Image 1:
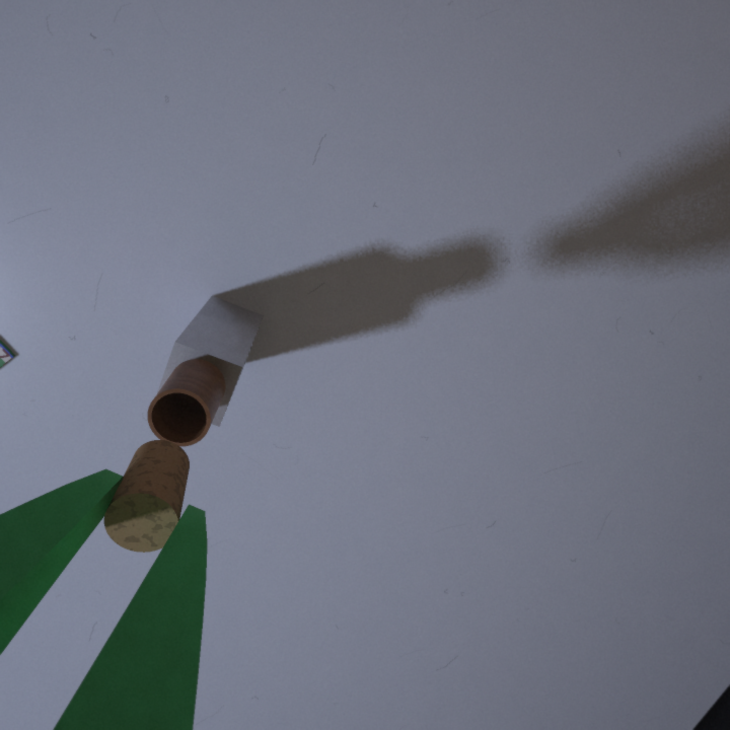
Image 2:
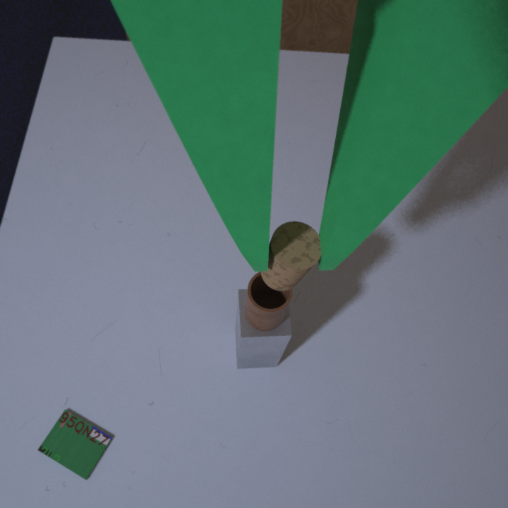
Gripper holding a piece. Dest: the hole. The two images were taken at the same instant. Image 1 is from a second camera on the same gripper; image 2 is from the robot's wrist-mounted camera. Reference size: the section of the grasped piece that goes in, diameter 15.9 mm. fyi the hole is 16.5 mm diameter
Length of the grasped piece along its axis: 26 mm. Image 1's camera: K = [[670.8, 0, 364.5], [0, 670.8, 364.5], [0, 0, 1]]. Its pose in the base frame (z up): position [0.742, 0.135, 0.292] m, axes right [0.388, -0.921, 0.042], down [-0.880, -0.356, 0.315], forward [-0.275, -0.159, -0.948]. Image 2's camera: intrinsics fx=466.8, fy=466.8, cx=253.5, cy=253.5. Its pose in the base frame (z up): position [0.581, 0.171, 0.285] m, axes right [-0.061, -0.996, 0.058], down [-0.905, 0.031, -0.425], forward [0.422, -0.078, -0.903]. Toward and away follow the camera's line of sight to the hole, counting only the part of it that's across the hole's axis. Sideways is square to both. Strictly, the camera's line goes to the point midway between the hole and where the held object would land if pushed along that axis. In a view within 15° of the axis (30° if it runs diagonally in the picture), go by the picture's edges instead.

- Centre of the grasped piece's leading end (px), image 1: (161, 464)
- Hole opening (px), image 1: (179, 418)
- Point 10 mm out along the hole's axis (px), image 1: (171, 431)
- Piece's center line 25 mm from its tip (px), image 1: (142, 521)
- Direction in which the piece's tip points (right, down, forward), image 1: [-0.10, -0.40, 0.91]
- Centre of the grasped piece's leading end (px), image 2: (280, 271)
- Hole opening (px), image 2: (270, 290)
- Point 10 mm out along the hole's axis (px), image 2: (272, 281)
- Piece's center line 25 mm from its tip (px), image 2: (296, 246)
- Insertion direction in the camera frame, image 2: [-0.06, 0.43, 0.90]
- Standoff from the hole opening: 25.3 mm
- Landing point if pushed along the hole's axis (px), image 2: (274, 295)
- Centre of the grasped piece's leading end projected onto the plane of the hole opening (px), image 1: (181, 426)
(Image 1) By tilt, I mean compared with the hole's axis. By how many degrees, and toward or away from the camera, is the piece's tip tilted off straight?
3.1 degrees, toward the camera.
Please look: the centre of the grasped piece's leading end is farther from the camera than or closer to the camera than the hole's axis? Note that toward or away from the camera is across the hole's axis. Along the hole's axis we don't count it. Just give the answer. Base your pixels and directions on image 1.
Farther
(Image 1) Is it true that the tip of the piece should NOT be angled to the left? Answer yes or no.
yes
